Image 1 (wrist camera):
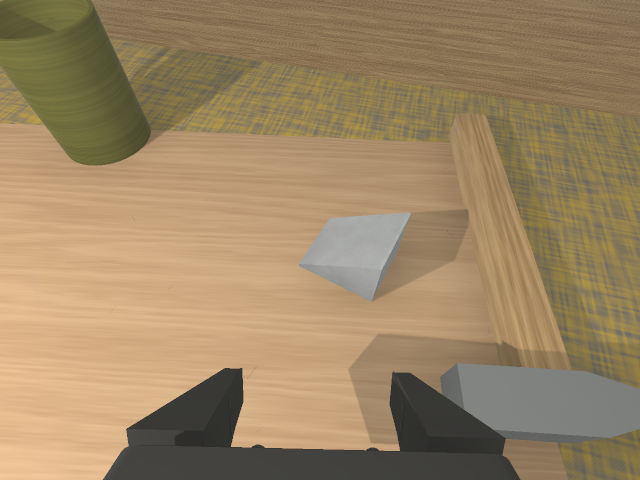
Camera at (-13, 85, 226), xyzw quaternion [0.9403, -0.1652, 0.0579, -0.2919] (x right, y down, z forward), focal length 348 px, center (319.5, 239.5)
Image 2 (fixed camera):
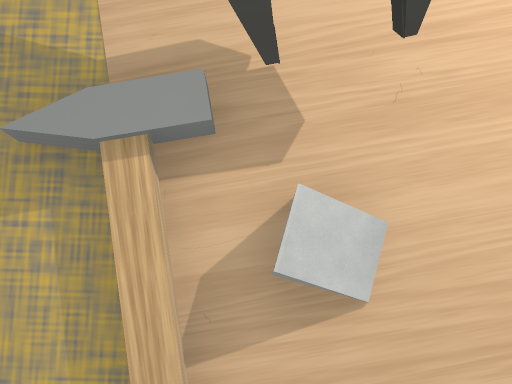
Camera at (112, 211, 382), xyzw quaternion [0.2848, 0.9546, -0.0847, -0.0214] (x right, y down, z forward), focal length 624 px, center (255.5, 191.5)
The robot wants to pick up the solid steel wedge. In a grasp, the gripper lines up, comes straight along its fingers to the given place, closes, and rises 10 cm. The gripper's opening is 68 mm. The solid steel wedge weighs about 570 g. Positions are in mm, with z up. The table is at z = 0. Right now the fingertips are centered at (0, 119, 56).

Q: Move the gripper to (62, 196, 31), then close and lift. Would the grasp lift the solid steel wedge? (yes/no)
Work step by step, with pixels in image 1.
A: Open fingertips: (313, 245) and (414, 247)
Their height above the table: 31 mm
Way in: clear.
The fingers overlap it by 29 mm from their tips.
They meet a corner or a slope.
That's too steep for friction to hold.
Answer: no

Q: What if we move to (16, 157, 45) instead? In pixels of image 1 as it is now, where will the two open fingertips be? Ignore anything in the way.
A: (259, 310) and (381, 313)

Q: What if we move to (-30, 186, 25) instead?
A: (179, 305) and (289, 308)
